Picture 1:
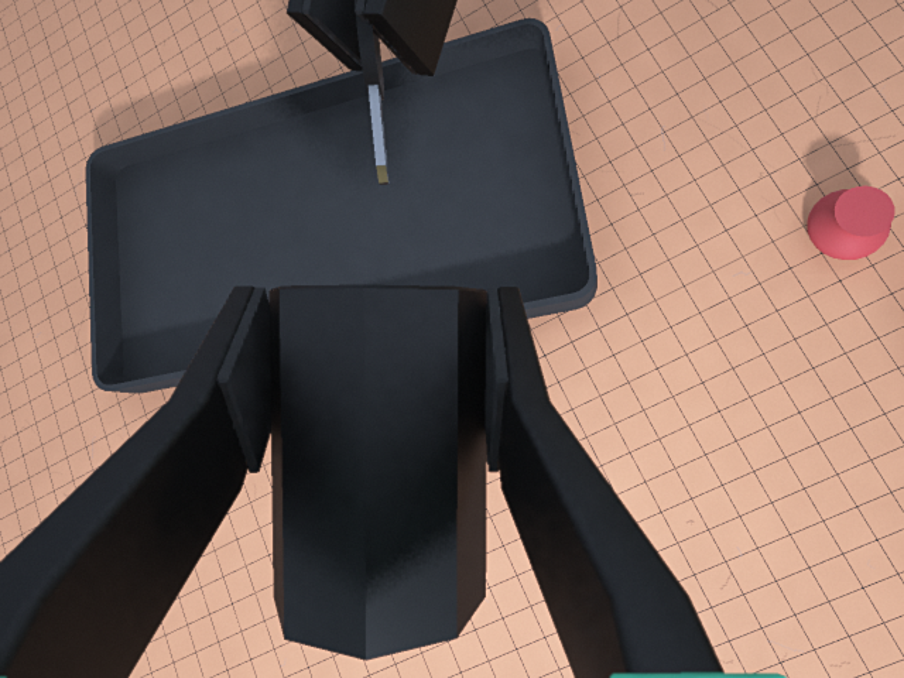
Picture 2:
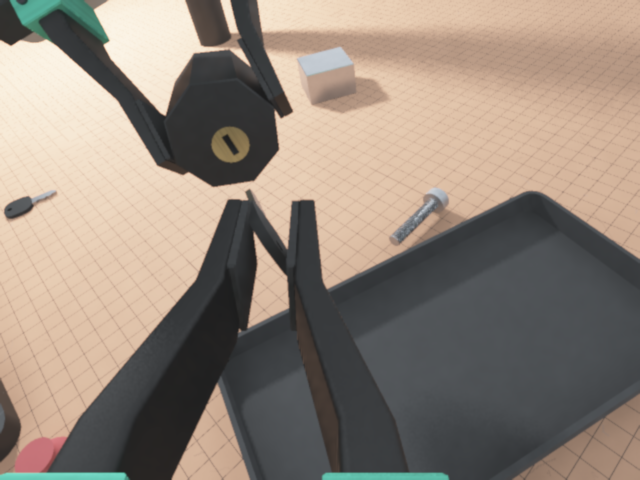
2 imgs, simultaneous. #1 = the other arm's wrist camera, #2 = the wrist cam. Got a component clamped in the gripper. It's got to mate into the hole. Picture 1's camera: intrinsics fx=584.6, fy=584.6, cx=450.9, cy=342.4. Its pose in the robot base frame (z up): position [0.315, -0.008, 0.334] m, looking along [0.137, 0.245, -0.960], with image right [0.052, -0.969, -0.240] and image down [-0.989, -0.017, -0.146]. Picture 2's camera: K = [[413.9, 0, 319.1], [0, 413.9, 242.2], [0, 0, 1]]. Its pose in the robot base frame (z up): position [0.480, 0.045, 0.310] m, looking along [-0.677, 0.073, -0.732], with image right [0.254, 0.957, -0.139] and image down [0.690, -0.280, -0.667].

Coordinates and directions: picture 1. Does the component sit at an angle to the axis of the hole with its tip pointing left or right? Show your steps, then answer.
Tip at (384, 183)
30 mm back along its center line: (370, 42)
If it were straight, that would be at (383, 41)
The difference has a component of 13.5 px left
At about 4.71 px/mm, that's 13.5 / 4.71 = 2.9 mm
Its tail end leans asin(2.9 / 30) = 6° that way, so its tip points right
So: Right
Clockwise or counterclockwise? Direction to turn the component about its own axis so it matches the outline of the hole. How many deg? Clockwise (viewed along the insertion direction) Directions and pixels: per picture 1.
Clockwise, 1°
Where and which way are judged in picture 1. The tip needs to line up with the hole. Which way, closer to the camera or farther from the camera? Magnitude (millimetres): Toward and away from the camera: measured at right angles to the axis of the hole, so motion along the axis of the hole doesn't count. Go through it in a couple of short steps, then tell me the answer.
Picture 1: tip at (384, 183), hole at (379, 289)
Picture 2: tip at (251, 195), hole at (230, 144)
Let g be the gap along the axis, d the offset away from picture 1's camera, and s the offset to the right in picture 1
s ≈ 1.0 mm
In picture 1 it looks 22.9 mm out along the axis: 1.0 g - 0.03 d = 22.9
In picture 2 it looks 17.3 mm out along the axis: 0.34 g + 0.8 d + 0.49 s = 17.3
Solving: g = 23.2 mm, d = 11.1 mm
So: Closer, 11.1 mm
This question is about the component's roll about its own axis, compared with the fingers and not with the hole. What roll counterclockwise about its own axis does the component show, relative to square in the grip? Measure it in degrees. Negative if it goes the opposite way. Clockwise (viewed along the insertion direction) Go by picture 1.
28
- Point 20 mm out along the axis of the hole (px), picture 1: (379, 188)
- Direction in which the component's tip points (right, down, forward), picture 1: [0.09, 0.99, 0.05]
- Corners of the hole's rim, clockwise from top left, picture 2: (221, 137), (227, 133), (239, 152), (233, 155)
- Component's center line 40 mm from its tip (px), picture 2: (278, 256)
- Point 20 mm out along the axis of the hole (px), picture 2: (233, 165)
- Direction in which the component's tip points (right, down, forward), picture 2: [-0.31, -0.50, 0.81]
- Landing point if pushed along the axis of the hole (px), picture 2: (246, 168)
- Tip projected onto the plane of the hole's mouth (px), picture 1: (384, 291)
